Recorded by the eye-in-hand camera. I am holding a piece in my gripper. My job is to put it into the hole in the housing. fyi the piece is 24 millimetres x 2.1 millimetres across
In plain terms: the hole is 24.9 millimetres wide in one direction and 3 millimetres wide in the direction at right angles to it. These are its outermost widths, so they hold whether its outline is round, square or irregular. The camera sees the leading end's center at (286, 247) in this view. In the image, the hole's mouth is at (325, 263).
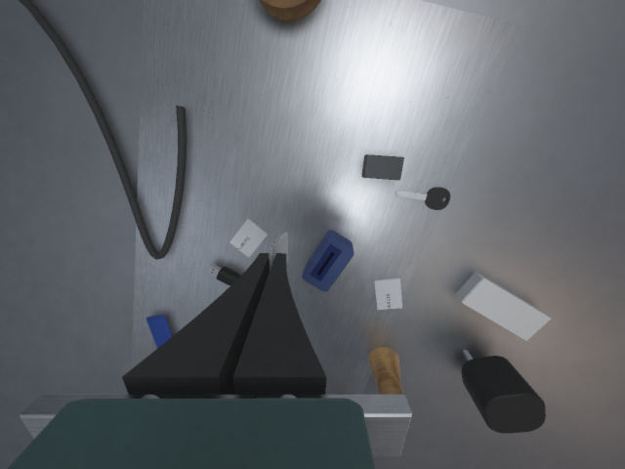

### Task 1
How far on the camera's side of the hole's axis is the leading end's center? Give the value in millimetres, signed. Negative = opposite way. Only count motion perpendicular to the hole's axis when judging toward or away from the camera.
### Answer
10
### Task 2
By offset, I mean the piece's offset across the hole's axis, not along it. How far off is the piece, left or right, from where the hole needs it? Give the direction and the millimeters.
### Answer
34 mm left
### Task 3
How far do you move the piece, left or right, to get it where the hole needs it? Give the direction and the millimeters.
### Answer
34 mm right
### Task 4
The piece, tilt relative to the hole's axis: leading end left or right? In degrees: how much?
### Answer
right, 6.0 deg
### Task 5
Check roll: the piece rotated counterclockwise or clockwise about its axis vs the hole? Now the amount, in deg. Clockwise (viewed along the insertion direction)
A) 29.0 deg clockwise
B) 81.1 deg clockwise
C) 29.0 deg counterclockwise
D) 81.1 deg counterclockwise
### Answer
C
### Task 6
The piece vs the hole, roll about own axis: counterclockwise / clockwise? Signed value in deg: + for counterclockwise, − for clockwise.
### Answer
29.0
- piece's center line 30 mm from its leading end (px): (271, 262)
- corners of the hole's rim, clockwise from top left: (331, 251), (334, 253), (319, 275), (316, 274)
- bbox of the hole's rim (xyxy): [316, 251, 334, 275]
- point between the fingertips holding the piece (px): (273, 260)
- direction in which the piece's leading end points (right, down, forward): [0.22, -0.28, 0.93]
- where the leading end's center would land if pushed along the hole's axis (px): (291, 239)
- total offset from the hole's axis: 35 mm
